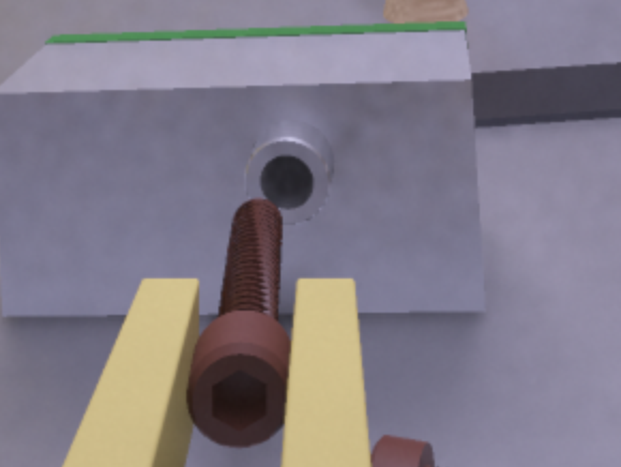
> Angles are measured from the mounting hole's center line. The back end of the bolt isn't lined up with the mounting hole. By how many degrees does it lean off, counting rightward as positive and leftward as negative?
+7°
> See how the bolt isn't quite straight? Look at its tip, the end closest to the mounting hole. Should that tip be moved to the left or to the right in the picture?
Right
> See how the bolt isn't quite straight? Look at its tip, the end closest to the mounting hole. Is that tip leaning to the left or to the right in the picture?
Left
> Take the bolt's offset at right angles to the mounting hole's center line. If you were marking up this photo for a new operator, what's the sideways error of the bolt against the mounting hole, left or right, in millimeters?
Left, 2.6 mm
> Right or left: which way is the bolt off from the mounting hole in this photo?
It's off to the left.
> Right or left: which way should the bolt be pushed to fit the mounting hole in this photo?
It should be pushed to the right.
